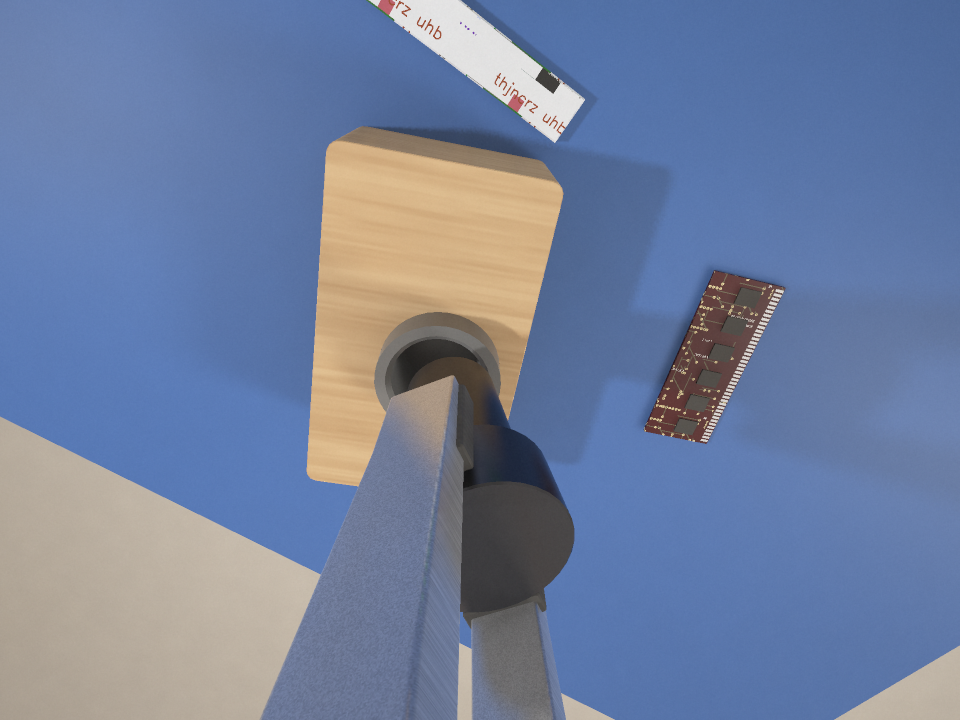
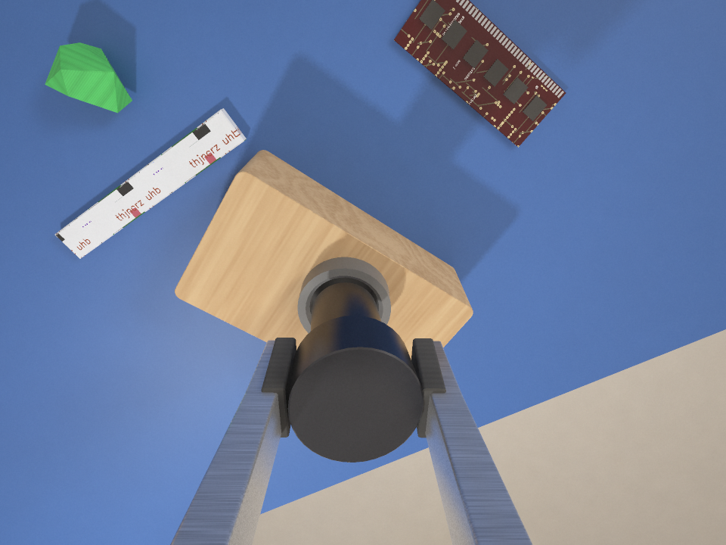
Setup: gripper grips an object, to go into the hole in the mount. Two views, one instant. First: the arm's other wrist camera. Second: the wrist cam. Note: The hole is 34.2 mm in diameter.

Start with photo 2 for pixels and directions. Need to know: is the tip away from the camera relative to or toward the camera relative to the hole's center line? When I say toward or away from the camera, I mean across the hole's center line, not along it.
toward
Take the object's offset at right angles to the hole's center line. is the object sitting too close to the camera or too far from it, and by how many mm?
too close to the camera, 5 mm
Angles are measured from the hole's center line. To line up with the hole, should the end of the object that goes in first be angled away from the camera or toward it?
toward
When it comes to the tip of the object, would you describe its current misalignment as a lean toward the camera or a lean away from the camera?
Away
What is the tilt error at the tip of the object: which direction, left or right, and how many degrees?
Left, 4°
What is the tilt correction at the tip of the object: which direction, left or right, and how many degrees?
Right, 4°
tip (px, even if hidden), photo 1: (450, 392)
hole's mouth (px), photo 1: (437, 383)
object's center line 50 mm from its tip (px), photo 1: (473, 488)
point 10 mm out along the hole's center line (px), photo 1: (436, 398)
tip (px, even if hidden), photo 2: (344, 311)
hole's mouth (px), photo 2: (344, 310)
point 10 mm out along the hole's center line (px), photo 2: (343, 321)
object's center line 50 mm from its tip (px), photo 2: (351, 368)
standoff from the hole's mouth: 9 mm
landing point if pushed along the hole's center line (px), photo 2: (344, 301)
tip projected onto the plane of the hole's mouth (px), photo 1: (451, 379)
